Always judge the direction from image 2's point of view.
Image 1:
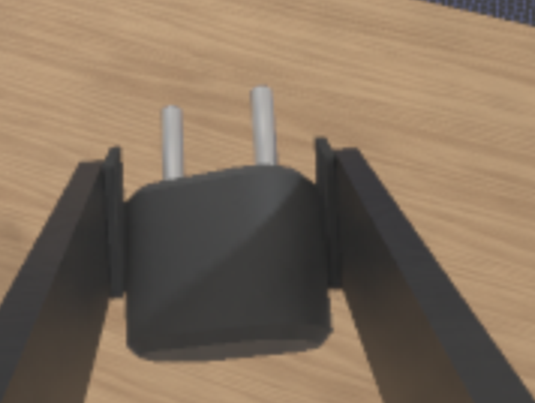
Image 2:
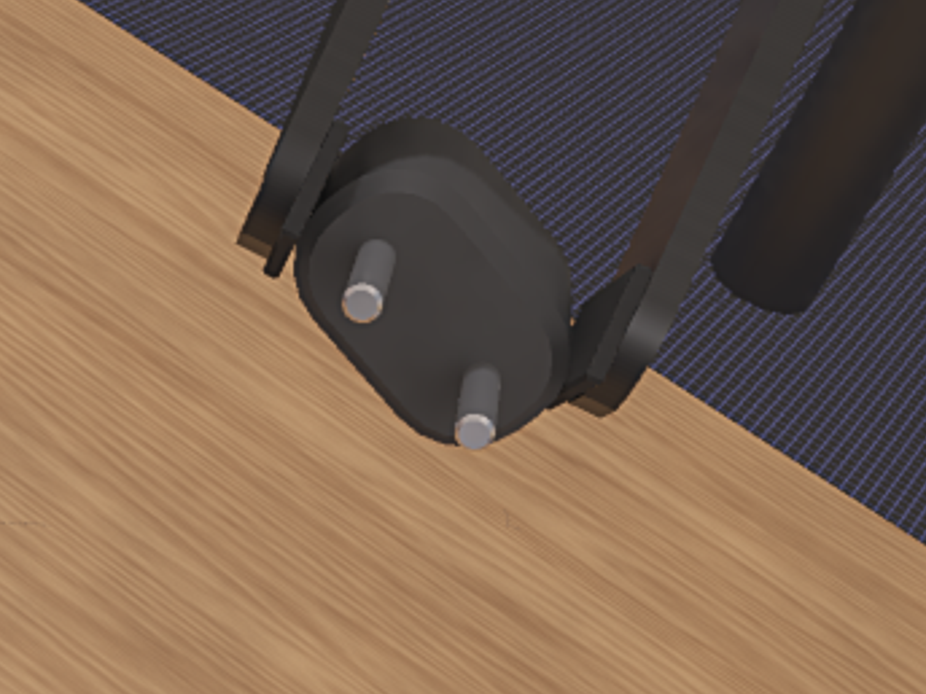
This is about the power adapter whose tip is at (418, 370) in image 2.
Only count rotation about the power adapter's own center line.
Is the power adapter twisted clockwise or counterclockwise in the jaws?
clockwise

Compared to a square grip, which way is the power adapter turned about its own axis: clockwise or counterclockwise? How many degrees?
24 degrees clockwise
